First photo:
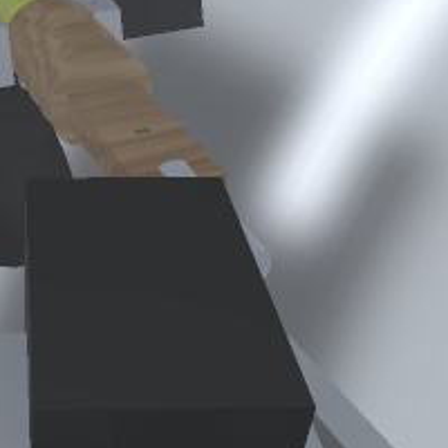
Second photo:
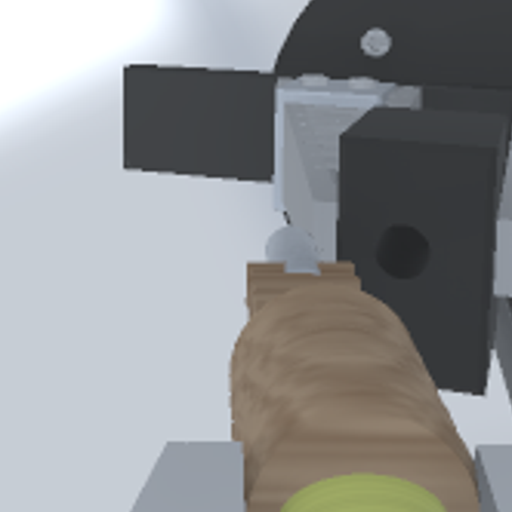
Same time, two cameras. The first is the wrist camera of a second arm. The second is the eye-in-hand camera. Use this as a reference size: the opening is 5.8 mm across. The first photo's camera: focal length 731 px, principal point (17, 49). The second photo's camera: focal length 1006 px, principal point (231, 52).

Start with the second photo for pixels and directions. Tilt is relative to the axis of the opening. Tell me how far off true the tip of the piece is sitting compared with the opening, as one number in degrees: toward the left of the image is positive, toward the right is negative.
19°
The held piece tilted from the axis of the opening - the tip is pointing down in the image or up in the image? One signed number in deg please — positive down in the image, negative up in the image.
0
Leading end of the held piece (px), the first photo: (247, 272)
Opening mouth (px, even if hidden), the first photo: (124, 275)
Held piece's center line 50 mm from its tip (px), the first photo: (48, 39)
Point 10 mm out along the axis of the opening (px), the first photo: (110, 203)
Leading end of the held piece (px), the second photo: (290, 249)
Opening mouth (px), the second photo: (402, 252)
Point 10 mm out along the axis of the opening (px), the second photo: (386, 282)
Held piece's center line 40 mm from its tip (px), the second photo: (337, 428)
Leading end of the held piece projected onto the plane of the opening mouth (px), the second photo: (292, 247)
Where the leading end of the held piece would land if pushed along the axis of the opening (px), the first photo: (250, 280)
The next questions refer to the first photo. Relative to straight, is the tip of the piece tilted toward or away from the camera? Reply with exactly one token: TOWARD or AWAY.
AWAY
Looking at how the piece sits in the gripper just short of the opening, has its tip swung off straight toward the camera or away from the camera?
Its tip has swung 6° away from the camera.
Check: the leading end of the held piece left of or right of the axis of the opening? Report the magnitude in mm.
Right, 11 mm
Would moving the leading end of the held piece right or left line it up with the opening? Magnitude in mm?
Left, 11 mm
